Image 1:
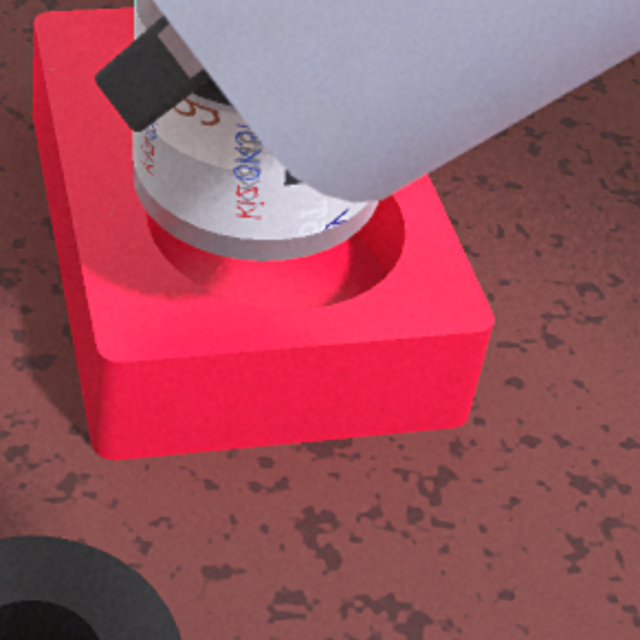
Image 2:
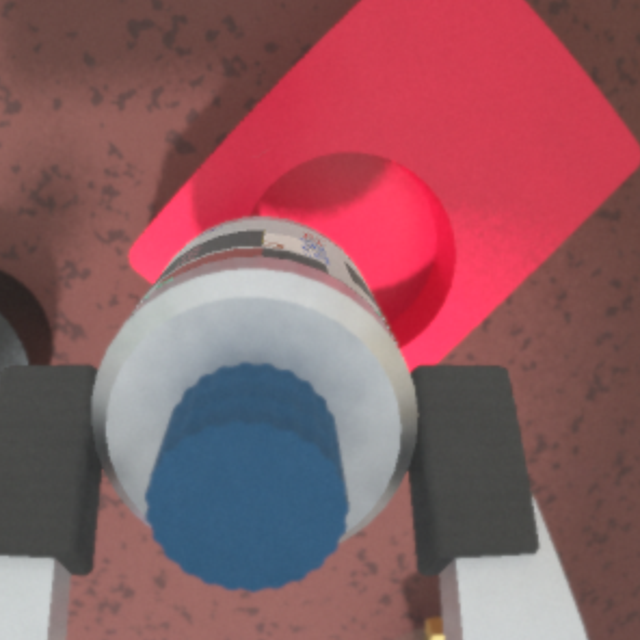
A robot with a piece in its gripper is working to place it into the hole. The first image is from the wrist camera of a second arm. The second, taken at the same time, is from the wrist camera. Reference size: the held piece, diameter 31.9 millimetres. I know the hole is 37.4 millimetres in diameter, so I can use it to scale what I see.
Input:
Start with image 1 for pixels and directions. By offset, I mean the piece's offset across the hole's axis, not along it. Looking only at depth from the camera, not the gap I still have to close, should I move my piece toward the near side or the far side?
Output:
Toward the far side.

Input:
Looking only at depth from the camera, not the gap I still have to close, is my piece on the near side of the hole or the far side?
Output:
It's on the near side.
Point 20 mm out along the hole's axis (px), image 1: (291,106)
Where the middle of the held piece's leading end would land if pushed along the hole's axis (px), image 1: (242,287)
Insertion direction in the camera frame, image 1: [-0.06, 0.80, 0.60]

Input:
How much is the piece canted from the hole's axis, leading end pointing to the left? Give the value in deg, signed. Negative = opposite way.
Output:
-3

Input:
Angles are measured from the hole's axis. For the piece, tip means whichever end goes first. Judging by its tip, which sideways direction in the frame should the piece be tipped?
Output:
Left
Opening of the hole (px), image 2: (350,261)
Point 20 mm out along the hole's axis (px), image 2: (369,295)
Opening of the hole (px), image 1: (275,216)
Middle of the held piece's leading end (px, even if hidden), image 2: (262,323)
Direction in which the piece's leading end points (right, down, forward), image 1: [-0.02, 0.79, 0.61]
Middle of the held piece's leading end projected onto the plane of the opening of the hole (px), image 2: (260,288)
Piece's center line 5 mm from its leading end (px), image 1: (257,156)

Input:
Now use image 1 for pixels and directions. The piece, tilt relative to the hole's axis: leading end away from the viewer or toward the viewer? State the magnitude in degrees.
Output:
1° away
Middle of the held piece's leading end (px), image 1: (255,186)
